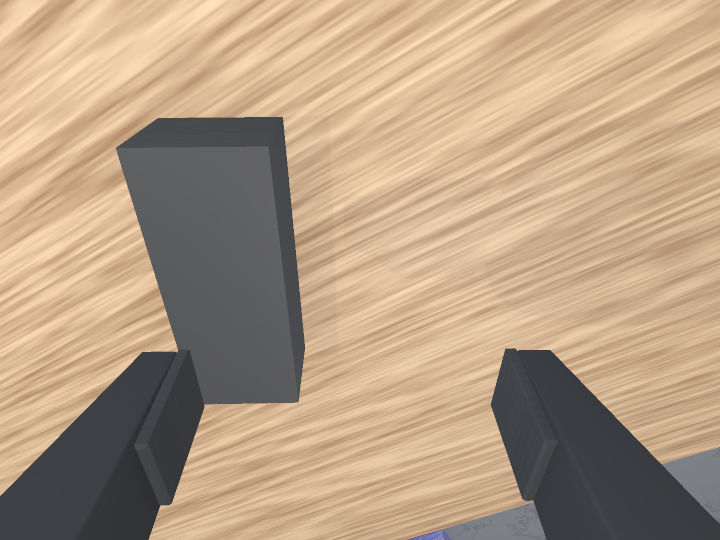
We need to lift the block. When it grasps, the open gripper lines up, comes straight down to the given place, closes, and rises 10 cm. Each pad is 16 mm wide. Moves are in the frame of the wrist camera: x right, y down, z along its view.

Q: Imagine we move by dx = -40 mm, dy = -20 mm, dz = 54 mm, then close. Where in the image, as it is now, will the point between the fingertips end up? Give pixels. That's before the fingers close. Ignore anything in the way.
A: [229, 274]

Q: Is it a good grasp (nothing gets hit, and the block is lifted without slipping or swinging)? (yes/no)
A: yes

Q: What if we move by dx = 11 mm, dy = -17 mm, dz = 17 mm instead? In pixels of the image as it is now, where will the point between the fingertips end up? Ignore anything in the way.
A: [397, 291]

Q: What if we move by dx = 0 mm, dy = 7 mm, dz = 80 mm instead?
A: [354, 343]

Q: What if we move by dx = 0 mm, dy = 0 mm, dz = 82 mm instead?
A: [354, 325]

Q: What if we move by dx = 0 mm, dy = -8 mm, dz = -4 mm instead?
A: [348, 339]

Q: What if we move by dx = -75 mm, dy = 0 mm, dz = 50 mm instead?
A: [113, 338]

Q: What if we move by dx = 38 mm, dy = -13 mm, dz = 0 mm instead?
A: [538, 311]
